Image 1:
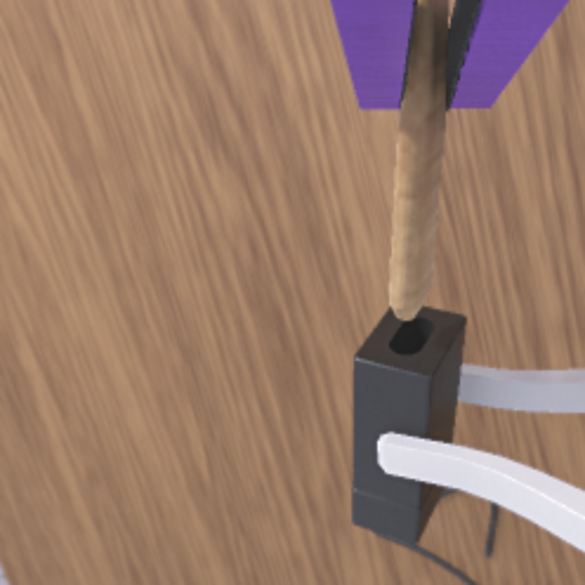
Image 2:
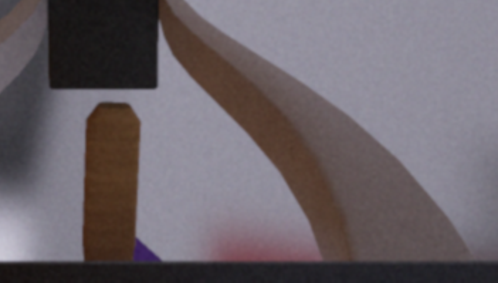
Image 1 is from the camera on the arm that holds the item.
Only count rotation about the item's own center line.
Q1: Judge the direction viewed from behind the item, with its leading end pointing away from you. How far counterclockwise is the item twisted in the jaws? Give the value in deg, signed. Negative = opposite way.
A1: -22

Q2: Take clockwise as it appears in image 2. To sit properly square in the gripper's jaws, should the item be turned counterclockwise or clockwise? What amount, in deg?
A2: Clockwise, 22°

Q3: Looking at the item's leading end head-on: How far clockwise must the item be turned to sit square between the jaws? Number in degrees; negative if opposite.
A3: 22

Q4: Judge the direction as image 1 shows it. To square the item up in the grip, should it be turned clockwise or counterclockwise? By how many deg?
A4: Counterclockwise, 22°
